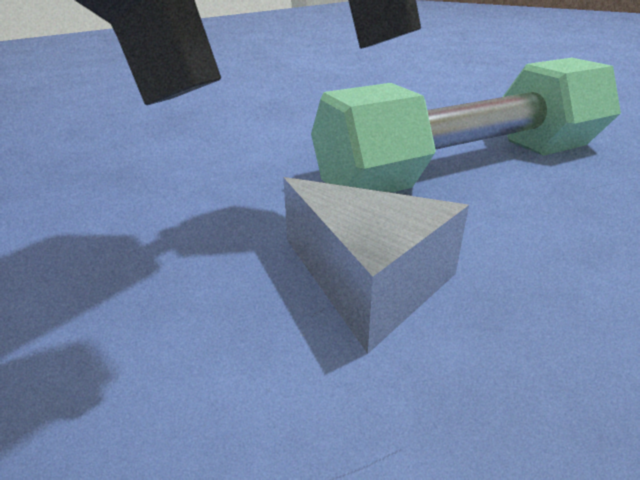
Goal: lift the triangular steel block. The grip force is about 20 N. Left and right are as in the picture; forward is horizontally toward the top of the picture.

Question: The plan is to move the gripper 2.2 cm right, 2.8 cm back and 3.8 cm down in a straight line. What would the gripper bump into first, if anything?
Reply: Nothing
